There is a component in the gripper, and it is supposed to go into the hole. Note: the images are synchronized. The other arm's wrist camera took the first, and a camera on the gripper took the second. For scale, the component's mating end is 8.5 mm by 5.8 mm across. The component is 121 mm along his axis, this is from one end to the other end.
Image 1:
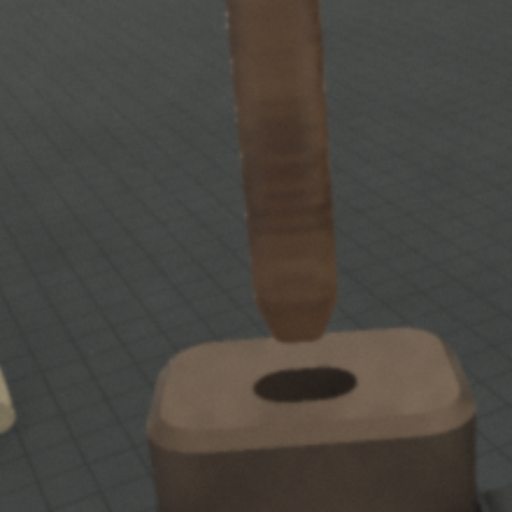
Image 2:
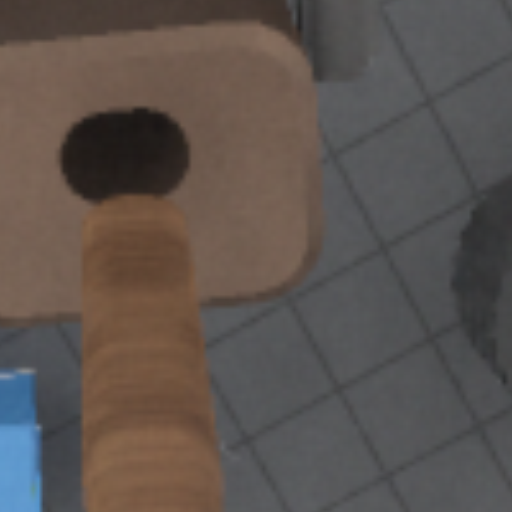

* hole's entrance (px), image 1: (305, 384)
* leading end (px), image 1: (299, 336)
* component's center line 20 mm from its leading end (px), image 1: (283, 140)
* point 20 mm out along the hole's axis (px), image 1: (289, 189)
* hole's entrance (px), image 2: (124, 157)
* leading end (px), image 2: (133, 215)
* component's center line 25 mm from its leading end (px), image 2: (141, 334)
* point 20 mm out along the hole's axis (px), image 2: (130, 242)
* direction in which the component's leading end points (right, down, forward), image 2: [-0.03, -0.43, 0.90]
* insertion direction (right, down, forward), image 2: [-0.03, -0.43, 0.90]
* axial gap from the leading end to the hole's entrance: 3.8 mm
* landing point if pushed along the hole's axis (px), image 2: (132, 200)
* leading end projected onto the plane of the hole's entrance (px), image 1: (301, 369)
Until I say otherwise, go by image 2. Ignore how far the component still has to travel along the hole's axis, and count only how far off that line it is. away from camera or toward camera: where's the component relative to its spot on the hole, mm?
away from camera, 3.7 mm
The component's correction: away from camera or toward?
Toward the camera.
